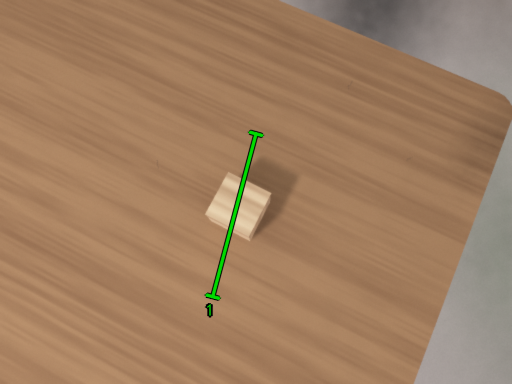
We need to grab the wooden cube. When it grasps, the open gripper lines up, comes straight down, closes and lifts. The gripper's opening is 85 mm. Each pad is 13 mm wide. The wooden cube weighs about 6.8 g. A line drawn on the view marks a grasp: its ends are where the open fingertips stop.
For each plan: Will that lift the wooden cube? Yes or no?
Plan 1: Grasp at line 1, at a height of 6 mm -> Yes
